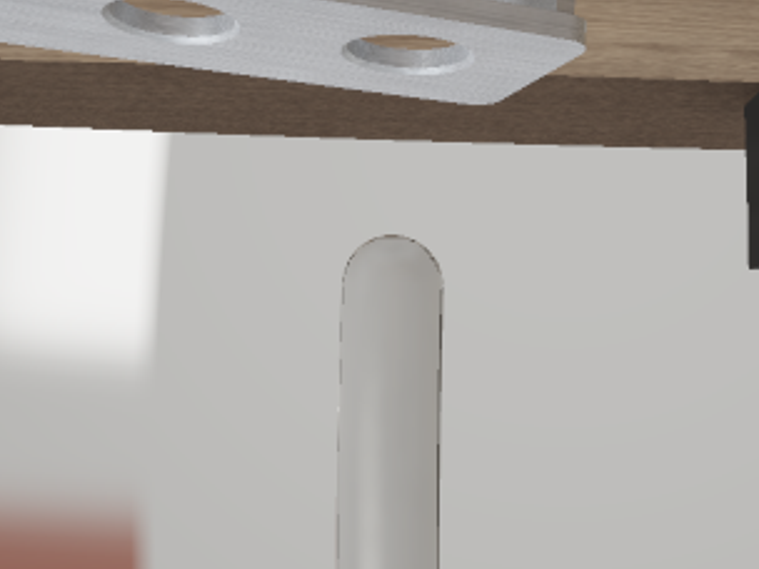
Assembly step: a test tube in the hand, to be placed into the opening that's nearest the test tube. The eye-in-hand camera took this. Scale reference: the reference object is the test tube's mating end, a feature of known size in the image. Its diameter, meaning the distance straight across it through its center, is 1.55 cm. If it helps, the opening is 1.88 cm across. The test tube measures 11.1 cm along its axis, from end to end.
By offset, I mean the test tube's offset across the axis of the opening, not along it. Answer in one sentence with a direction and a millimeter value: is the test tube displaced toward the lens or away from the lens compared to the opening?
It is displaced 6 mm away from the lens.

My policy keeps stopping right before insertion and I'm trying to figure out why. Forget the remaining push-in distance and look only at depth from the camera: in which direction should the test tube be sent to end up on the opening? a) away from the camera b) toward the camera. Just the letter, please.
b

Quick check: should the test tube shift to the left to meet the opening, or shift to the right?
It should shift to the right.
